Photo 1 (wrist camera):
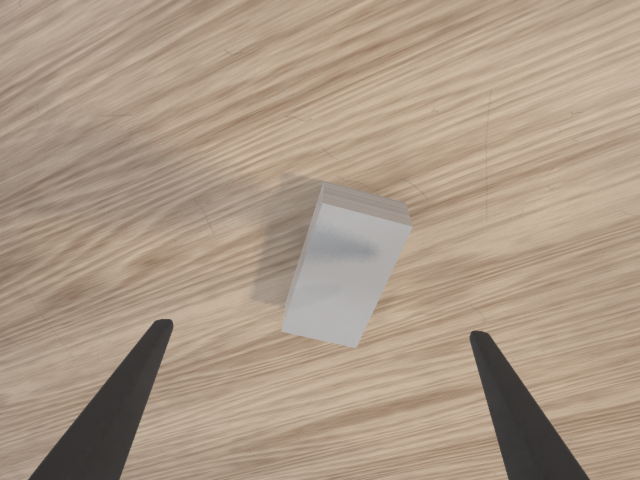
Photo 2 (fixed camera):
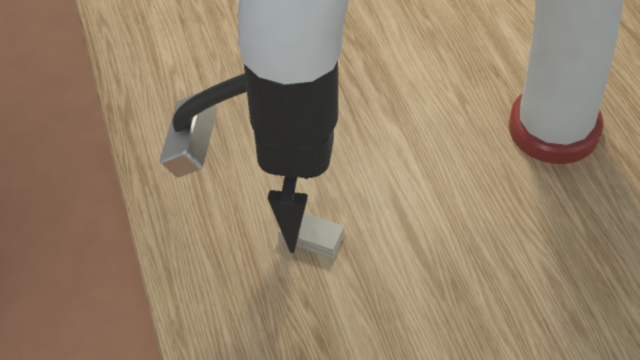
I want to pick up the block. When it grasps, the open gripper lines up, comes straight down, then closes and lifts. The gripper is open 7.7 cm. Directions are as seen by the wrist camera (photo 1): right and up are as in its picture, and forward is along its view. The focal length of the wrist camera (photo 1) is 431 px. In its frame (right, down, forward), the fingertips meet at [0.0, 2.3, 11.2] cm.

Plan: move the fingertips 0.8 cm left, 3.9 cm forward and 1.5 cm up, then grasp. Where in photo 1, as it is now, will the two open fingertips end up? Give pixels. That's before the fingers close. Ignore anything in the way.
[189, 260] and [409, 268]

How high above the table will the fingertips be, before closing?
0.5 cm

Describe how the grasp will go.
It's held firmly, and lifts cleanly.

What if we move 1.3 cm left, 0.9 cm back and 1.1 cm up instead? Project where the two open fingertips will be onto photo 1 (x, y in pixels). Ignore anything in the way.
[107, 287] and [430, 299]

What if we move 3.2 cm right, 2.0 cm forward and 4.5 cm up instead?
[298, 163] and [550, 172]

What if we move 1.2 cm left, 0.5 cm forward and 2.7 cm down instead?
[134, 418] and [418, 429]

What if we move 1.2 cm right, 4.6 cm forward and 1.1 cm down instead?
[249, 328] and [459, 336]

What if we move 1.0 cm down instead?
[173, 362] and [470, 374]
